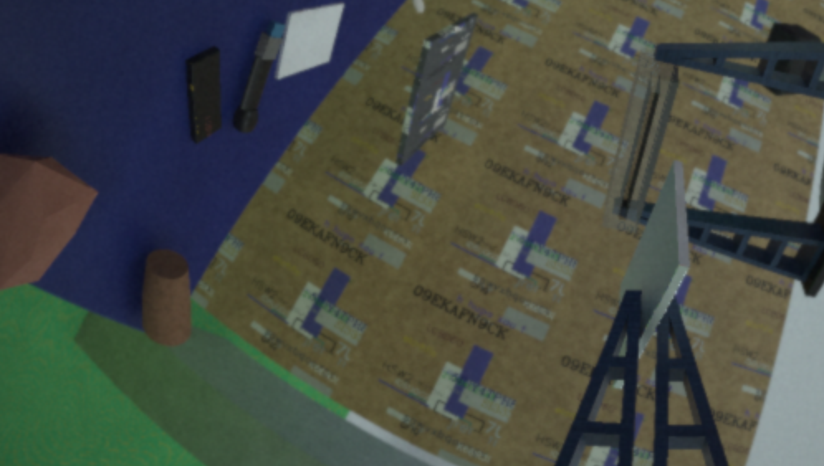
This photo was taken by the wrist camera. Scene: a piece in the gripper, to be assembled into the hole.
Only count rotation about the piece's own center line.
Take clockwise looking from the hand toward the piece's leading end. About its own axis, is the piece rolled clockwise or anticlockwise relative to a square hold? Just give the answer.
clockwise
